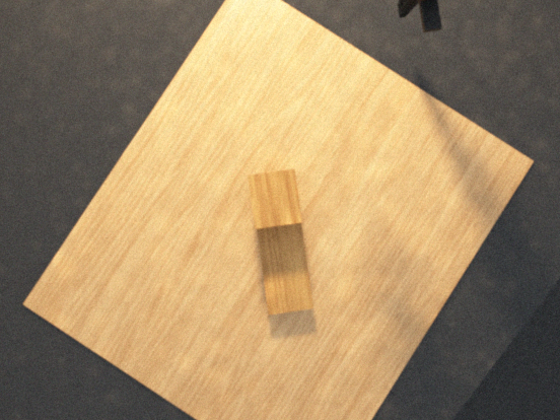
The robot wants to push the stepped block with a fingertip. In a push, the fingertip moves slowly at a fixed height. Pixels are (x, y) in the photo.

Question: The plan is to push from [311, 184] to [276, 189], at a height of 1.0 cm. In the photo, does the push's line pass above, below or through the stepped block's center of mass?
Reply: Above it

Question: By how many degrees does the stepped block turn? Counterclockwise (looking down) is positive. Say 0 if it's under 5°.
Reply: 16
